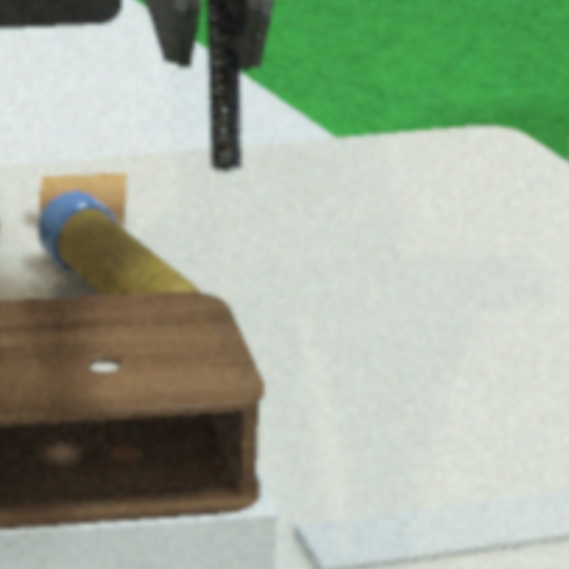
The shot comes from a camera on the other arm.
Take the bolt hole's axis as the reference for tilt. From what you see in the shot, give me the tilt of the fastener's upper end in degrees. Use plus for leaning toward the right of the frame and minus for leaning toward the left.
-3°
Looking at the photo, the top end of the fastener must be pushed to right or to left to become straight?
right
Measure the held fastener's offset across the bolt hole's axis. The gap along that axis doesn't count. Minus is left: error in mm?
22.5 mm
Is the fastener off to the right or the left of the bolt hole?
It's off to the right.
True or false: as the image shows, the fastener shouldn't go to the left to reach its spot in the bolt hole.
False
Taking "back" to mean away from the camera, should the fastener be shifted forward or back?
back
